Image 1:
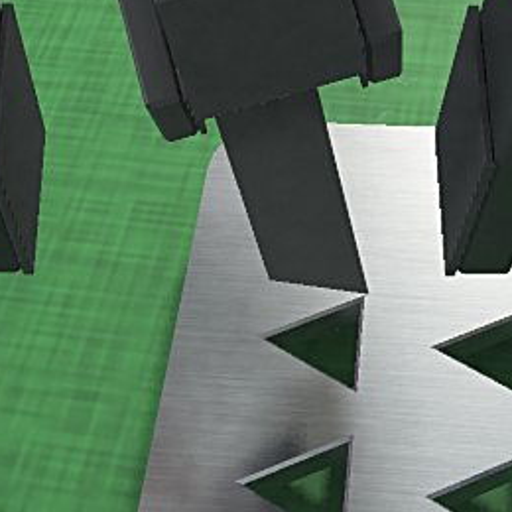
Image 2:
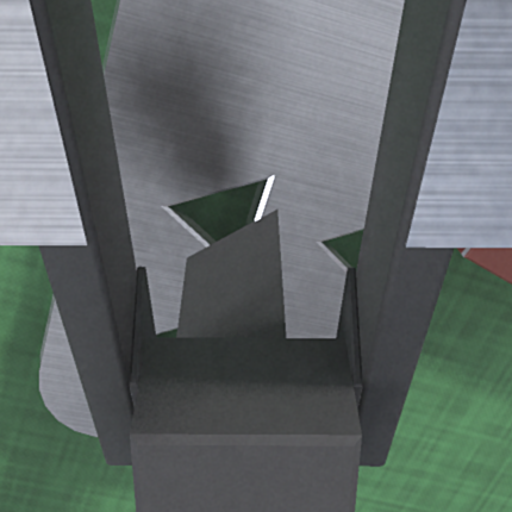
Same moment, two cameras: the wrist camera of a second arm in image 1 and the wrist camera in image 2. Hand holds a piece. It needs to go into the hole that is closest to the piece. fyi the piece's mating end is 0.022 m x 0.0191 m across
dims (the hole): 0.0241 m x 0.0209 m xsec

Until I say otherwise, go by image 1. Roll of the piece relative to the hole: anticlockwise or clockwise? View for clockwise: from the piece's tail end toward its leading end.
Anticlockwise
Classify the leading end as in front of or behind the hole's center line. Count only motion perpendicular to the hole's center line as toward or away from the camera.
Behind
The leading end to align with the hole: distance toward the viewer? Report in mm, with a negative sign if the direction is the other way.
2.3
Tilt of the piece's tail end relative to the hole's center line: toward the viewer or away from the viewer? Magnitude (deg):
0°
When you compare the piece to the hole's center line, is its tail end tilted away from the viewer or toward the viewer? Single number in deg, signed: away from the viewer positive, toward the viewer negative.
0
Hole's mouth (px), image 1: (326, 340)
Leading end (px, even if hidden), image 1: (328, 267)
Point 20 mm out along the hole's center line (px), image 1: (324, 283)
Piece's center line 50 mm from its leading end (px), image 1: (280, 93)
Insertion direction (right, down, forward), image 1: [0.06, 0.67, 0.74]
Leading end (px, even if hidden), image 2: (246, 255)
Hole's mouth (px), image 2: (225, 221)
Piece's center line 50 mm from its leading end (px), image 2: (246, 379)
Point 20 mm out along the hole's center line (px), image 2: (238, 259)
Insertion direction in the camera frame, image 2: [-0.16, -0.59, 0.79]
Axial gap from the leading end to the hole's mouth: 22.5 mm
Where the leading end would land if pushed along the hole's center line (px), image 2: (231, 212)
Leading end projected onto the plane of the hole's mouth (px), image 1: (330, 331)
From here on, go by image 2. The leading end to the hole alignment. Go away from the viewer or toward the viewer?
Away
